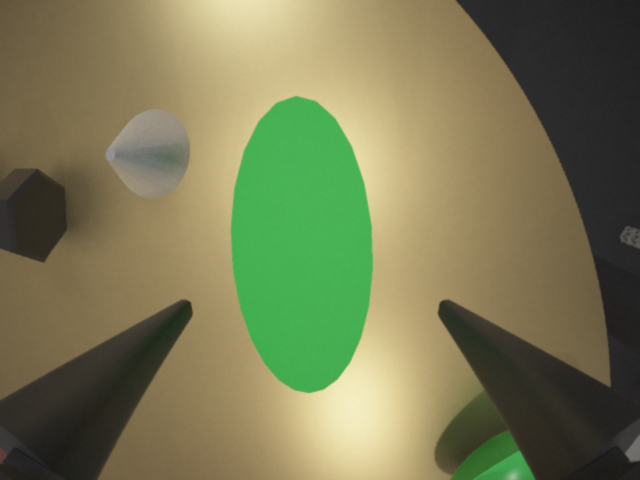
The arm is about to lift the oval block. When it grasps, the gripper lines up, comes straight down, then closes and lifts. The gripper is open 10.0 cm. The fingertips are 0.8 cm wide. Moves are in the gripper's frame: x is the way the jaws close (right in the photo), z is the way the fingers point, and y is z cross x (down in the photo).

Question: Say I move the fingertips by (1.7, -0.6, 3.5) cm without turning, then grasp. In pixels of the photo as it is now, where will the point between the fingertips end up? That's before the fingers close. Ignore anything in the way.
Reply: (351, 266)

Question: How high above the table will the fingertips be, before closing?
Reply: 1.3 cm

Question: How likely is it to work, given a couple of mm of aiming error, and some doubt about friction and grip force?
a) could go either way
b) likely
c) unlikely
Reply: c
